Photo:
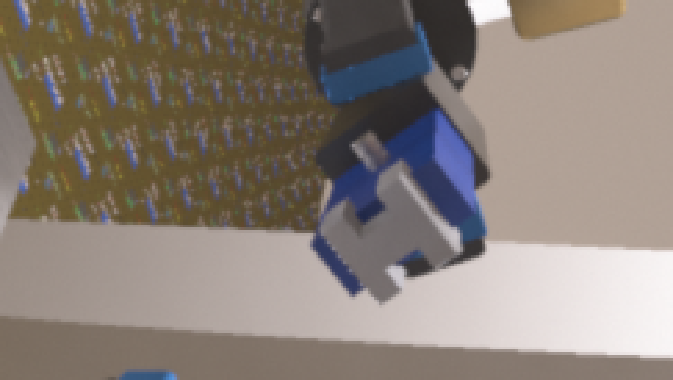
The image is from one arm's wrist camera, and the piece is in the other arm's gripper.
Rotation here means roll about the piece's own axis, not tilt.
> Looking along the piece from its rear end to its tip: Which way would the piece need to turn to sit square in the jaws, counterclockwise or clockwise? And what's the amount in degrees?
Counterclockwise, 18°
